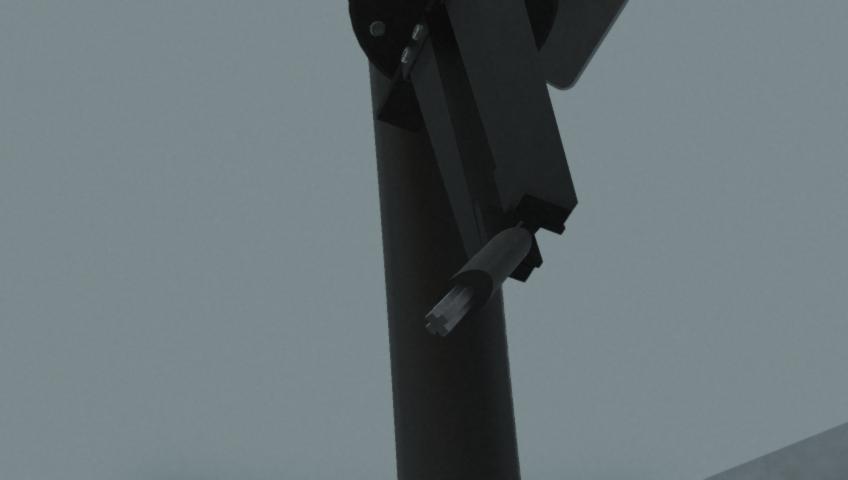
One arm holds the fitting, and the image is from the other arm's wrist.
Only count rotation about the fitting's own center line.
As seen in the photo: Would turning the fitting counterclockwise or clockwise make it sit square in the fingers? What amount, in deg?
17° counterclockwise
